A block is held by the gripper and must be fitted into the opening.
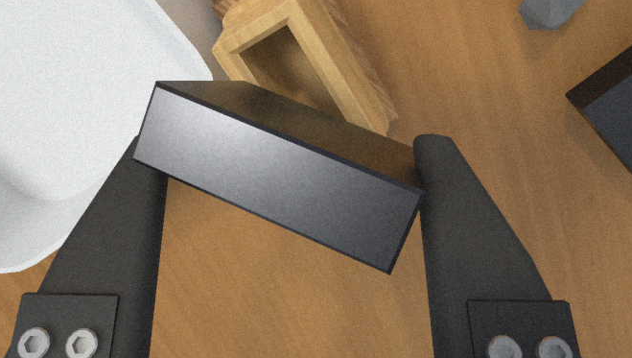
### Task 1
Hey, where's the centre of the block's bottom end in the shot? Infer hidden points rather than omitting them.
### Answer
[316, 138]
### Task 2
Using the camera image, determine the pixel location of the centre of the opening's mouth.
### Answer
[308, 113]
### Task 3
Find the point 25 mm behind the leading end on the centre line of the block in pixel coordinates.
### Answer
[301, 150]
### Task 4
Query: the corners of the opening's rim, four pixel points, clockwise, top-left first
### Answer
[237, 55], [286, 26], [373, 166], [327, 189]
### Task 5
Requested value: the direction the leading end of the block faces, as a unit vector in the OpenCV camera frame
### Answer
[0.22, -0.09, 0.97]
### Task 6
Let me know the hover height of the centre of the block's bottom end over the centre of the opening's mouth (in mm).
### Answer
9.6
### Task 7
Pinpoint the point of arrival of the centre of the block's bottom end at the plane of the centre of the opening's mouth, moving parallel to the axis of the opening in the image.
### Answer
[316, 123]
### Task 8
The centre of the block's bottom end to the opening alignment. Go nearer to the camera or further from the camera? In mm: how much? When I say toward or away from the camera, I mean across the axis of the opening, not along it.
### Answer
3.3 mm nearer
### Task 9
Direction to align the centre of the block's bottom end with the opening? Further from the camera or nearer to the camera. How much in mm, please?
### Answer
3.3 mm nearer
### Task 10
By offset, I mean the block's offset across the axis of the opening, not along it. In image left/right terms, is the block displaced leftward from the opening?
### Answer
No
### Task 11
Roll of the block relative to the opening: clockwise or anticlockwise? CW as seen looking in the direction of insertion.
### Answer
anticlockwise
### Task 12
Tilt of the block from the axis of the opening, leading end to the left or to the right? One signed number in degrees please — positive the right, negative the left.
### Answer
9
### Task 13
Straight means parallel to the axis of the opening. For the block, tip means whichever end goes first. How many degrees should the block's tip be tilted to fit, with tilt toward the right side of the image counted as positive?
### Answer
-9°
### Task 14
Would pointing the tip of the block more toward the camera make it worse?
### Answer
No
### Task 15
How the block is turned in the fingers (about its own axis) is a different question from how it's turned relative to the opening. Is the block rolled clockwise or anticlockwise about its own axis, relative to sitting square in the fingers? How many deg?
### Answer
21 degrees clockwise
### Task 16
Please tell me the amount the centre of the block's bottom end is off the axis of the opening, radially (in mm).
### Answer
4.0
